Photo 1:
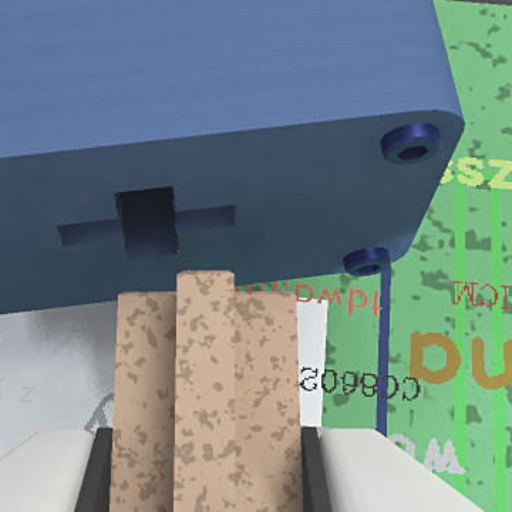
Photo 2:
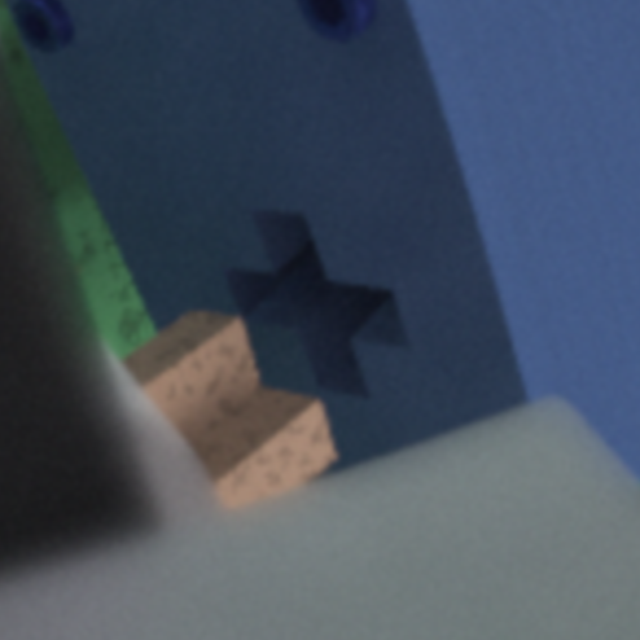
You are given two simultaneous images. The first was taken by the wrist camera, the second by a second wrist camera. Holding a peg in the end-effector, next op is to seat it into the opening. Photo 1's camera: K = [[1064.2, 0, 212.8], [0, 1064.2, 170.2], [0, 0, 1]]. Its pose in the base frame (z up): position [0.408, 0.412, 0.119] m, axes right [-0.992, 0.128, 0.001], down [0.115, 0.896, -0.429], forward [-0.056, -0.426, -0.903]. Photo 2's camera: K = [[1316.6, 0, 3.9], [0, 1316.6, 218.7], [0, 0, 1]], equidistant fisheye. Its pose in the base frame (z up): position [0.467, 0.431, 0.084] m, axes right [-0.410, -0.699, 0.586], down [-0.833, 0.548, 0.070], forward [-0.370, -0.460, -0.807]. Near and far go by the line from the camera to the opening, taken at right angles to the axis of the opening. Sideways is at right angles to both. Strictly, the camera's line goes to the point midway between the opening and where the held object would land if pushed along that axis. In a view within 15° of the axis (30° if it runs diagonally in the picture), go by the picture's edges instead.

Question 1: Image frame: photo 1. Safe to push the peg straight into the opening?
Not yet. Tilt the peg's tail end 7 degrees right, pivoting on its tip. Move the peg 5.4 mm left and 3.3 mm towards the camera. Then push it straight in.
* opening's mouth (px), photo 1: (148, 226)
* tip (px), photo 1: (207, 298)
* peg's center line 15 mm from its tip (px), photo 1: (207, 437)
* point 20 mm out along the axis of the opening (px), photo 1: (168, 406)
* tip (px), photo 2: (249, 406)
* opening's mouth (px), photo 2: (312, 306)
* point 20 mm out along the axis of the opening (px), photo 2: (162, 455)
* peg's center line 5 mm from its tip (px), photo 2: (210, 437)
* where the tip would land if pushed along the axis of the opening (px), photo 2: (303, 351)
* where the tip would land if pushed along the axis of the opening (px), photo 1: (198, 231)
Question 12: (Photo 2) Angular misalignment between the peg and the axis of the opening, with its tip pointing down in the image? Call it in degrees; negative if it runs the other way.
6
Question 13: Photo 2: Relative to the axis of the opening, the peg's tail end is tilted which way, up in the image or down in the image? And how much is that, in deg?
6 degrees up
